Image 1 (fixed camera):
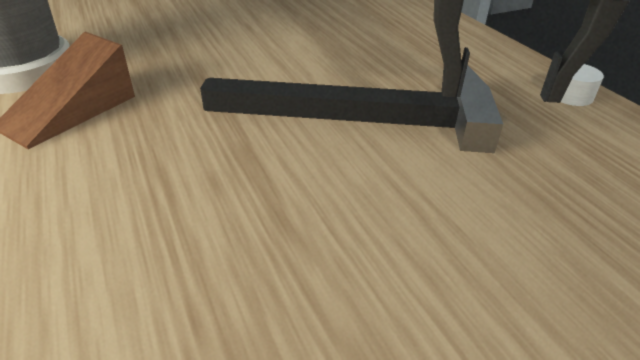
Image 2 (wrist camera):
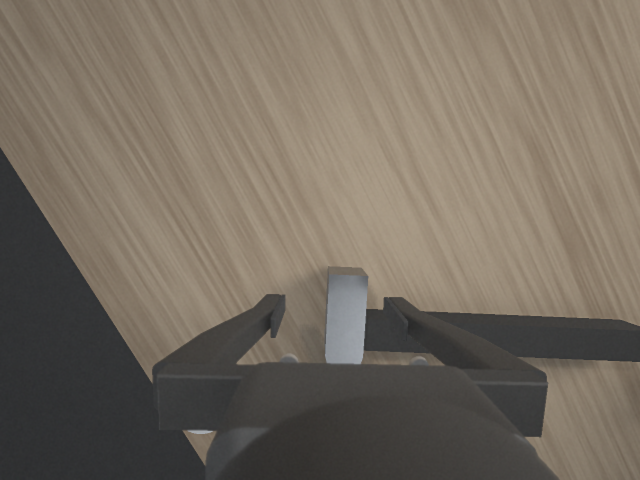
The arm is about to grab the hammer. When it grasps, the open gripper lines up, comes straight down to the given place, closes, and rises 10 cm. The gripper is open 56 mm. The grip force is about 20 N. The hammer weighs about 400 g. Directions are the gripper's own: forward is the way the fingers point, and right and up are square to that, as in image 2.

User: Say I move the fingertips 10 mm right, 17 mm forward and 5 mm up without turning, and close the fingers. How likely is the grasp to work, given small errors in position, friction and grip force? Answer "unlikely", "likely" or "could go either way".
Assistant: could go either way

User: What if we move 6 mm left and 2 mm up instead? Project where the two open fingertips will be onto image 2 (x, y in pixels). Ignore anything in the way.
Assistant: (275, 298) and (373, 300)

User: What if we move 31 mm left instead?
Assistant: (231, 301) and (329, 303)
